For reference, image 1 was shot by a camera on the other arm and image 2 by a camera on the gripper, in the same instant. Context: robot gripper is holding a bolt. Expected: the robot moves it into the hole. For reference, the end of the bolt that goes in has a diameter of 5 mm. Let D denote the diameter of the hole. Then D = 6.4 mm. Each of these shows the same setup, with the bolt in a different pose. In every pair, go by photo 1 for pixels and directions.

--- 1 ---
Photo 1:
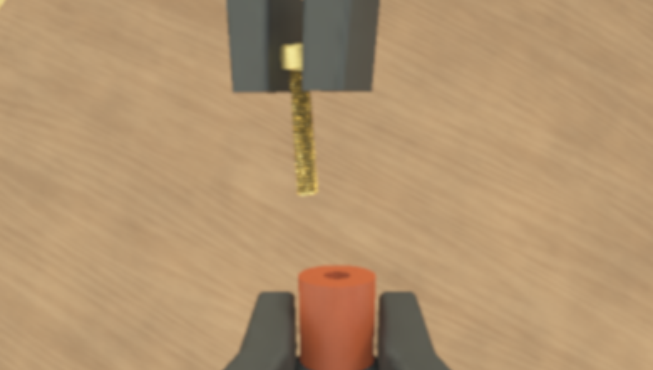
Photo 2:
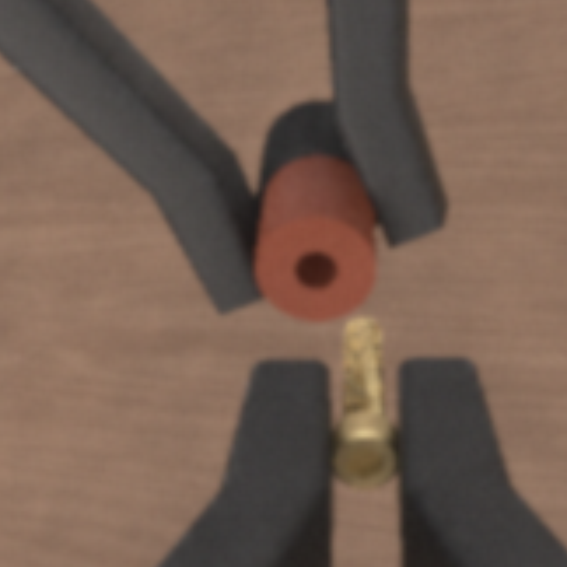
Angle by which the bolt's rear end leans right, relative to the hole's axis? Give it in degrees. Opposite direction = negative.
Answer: -3

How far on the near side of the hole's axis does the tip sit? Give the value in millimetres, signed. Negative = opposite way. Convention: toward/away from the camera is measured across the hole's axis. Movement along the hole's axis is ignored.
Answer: -1.8

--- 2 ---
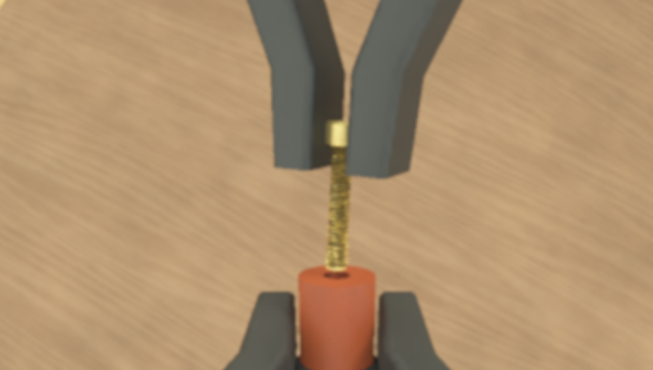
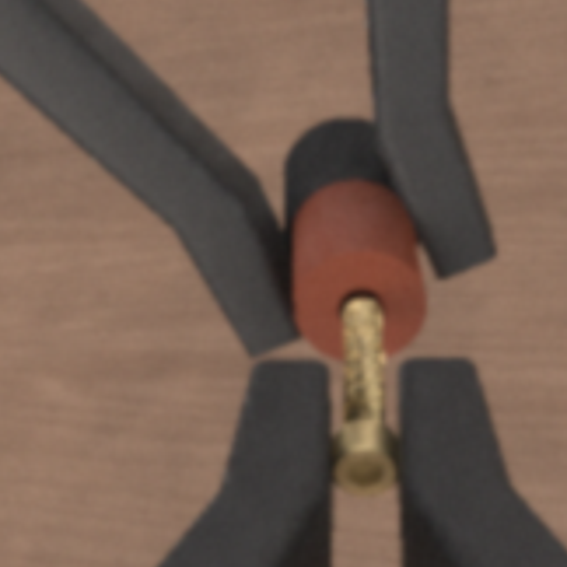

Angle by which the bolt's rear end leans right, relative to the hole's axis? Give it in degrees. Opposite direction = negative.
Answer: 3

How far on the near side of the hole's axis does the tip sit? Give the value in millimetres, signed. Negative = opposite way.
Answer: 0.2

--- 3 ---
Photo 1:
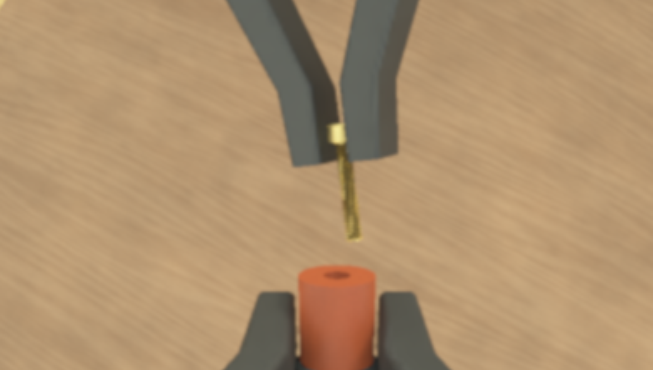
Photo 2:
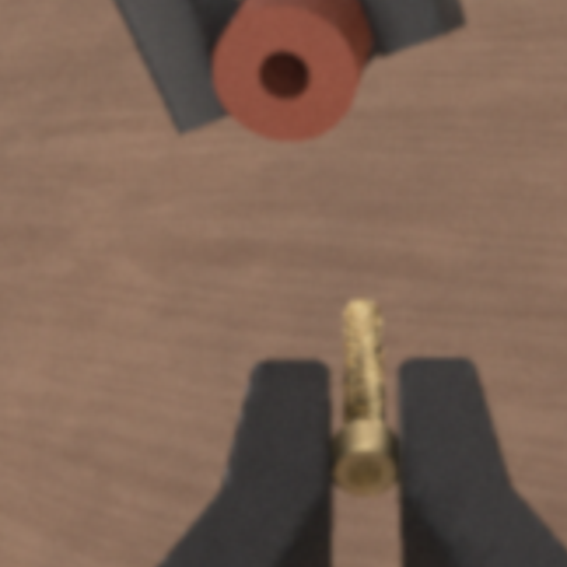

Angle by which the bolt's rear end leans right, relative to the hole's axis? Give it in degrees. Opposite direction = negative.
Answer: -7

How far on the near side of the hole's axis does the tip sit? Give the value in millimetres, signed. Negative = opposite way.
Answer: -34.5

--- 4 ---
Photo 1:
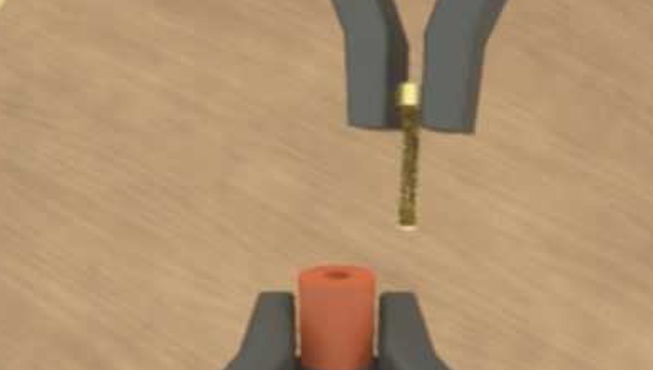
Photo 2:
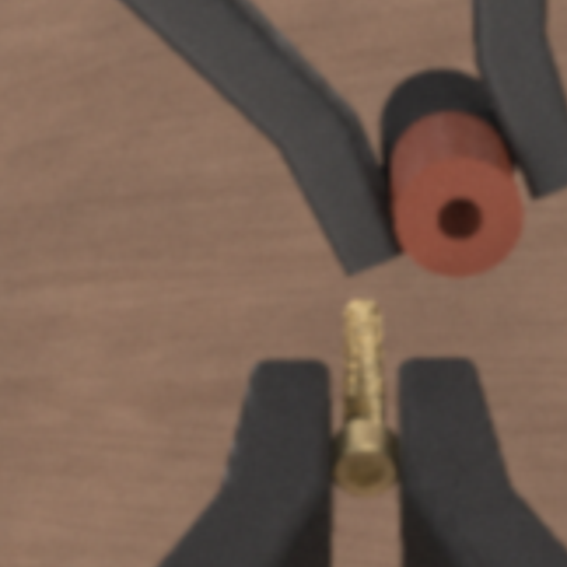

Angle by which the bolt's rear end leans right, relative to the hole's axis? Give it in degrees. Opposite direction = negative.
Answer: 2

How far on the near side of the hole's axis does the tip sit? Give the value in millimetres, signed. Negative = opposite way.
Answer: -4.0

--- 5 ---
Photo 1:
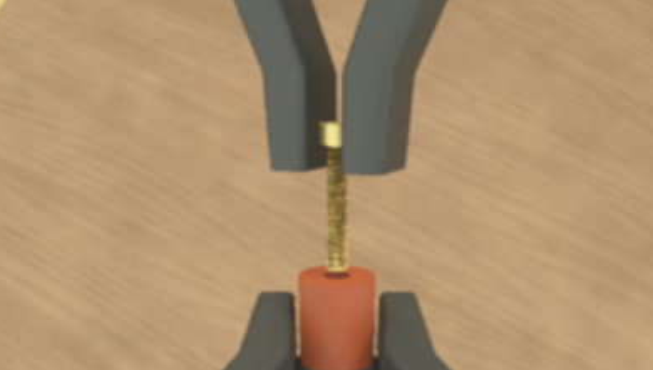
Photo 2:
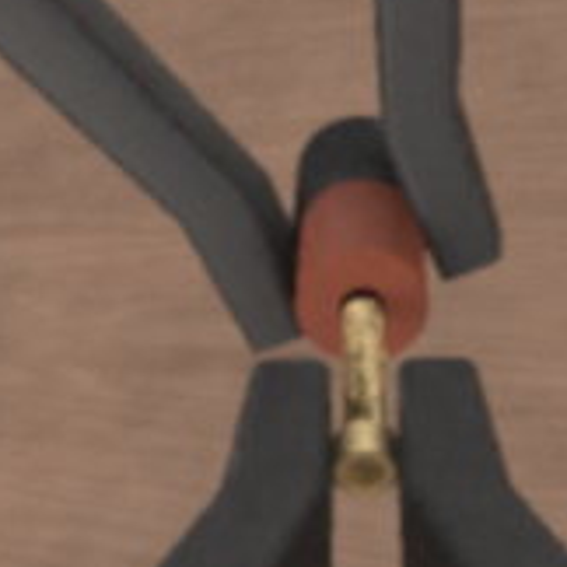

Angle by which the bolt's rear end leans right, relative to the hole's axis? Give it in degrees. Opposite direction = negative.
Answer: 0

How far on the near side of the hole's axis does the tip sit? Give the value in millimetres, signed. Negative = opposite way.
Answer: 0.0
